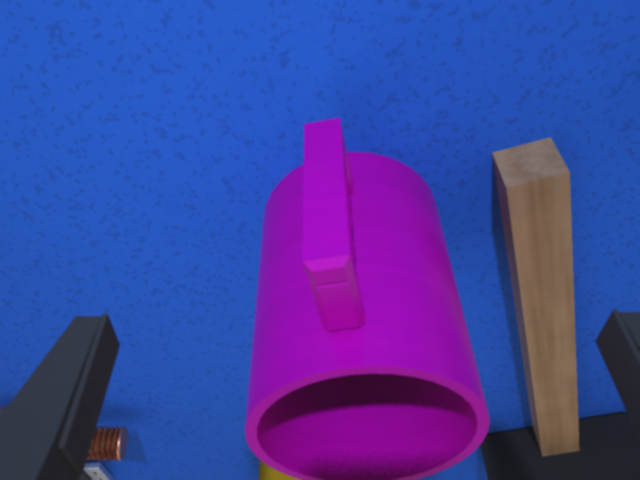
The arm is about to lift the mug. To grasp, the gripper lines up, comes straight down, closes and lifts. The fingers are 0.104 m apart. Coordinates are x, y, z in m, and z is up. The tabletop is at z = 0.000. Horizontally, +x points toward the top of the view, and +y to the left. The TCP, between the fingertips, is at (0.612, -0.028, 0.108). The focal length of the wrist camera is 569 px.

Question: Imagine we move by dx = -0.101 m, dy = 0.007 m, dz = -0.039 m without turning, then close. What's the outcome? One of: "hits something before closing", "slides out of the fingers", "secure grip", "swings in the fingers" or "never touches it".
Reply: slides out of the fingers
